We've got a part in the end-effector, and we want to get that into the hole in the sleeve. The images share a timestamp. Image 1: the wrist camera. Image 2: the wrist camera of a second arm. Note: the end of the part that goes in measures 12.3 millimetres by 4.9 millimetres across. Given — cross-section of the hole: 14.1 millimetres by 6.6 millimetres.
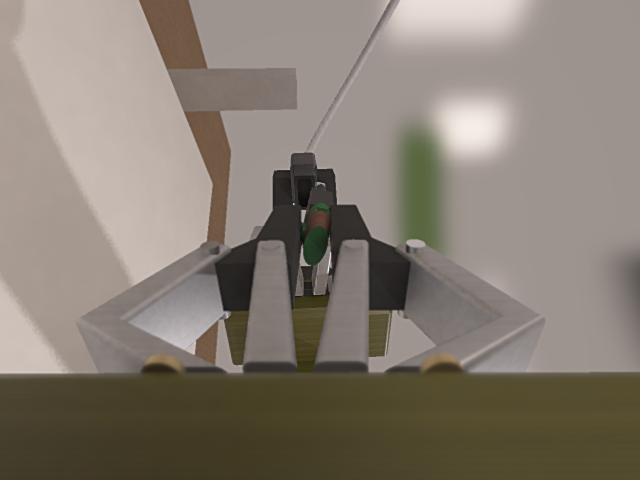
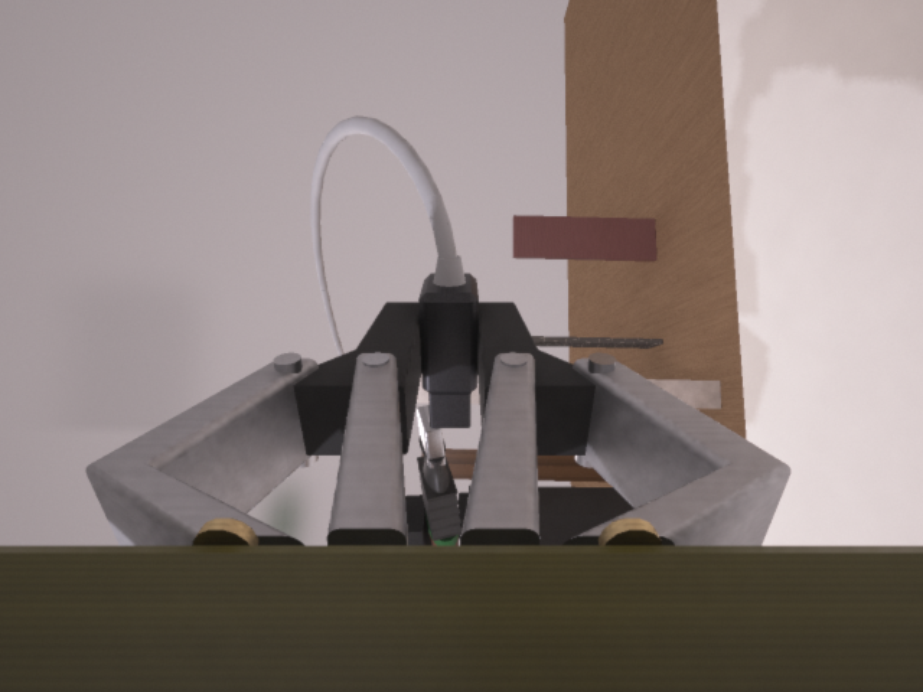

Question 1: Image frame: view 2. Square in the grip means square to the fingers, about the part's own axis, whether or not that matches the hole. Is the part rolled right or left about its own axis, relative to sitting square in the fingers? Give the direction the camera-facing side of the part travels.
right
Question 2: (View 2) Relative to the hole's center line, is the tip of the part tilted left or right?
left
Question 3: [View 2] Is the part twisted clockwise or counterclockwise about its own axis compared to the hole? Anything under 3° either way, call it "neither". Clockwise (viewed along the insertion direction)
clockwise
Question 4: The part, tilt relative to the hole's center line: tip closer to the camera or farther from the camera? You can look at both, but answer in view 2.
closer
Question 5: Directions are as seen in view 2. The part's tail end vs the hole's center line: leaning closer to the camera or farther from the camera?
farther
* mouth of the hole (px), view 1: [304, 193]
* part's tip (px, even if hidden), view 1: [317, 194]
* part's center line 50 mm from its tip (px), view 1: [315, 243]
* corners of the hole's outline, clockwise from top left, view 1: [297, 179], [311, 178], [312, 206], [298, 207]
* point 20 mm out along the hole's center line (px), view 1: [306, 210]
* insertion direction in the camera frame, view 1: [-0.07, -0.50, 0.87]
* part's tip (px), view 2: [428, 417]
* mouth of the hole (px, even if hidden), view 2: [450, 410]
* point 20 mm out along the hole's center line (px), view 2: [451, 470]
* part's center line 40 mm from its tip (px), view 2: [442, 523]
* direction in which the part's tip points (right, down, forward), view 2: [-0.07, -0.89, -0.45]
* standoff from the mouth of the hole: 2 mm
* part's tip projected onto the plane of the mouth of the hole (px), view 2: [428, 410]
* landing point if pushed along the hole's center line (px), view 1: [317, 193]
